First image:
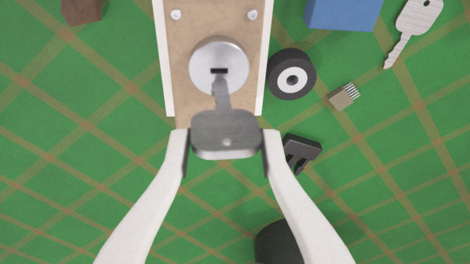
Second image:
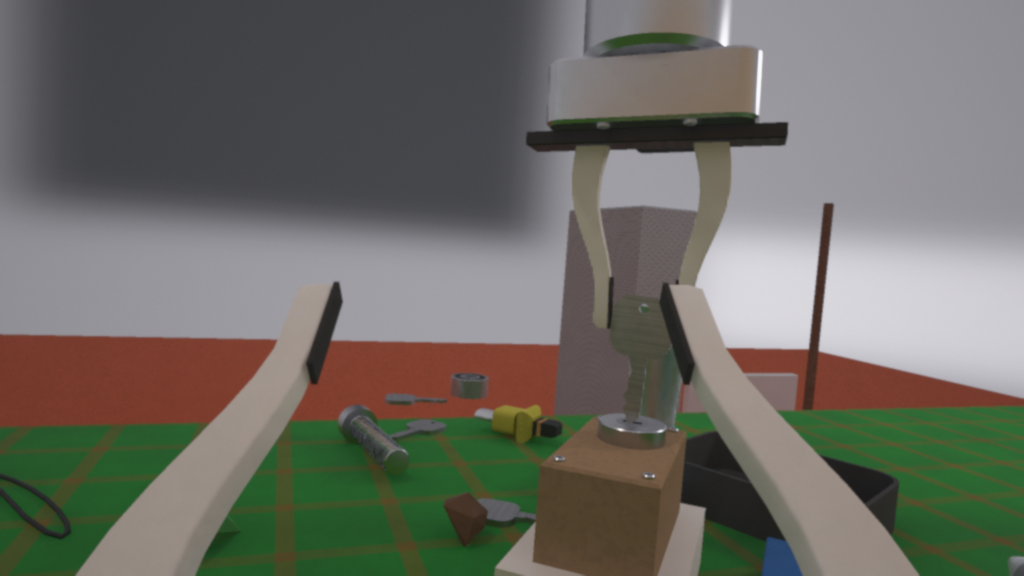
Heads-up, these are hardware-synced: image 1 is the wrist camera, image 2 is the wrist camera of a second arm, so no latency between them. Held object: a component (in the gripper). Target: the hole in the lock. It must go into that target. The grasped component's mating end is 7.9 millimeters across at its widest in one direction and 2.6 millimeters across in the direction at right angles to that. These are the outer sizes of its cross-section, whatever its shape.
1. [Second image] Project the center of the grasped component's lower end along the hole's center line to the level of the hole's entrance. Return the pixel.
(628, 424)

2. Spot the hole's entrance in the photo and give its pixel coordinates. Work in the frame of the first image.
(219, 70)

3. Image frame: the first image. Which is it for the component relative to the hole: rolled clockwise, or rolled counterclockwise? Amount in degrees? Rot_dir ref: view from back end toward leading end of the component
Counterclockwise, 1 degree

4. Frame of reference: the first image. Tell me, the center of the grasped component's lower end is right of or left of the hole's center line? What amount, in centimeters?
Left, 0.08 cm

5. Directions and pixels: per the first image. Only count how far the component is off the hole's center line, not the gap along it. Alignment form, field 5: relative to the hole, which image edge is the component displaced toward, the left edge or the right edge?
Left edge

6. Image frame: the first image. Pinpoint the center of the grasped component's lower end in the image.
(217, 79)

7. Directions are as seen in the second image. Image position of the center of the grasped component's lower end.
(629, 422)

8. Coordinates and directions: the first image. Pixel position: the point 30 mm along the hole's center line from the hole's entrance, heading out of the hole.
(221, 108)

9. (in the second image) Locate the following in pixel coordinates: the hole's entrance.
(632, 422)

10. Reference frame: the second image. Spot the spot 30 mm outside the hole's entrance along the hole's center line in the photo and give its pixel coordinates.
(638, 352)

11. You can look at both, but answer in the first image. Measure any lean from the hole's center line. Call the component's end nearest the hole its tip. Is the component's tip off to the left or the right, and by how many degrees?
The left, 3°

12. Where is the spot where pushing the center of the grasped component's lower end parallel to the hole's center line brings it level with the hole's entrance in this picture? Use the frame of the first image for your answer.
(217, 78)

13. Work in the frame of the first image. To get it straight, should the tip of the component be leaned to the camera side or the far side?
Lean it 2° to the camera side.

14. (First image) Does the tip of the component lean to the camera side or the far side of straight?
It leans to the far side, by 2°.

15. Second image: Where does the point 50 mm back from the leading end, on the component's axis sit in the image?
(645, 304)

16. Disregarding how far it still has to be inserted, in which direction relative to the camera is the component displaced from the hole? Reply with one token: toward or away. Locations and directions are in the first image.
away

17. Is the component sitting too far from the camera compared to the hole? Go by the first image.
Yes

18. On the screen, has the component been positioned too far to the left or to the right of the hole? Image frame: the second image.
It has been positioned too far to the left.

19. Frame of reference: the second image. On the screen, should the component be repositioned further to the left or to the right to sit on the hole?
It should be repositioned further to the right.
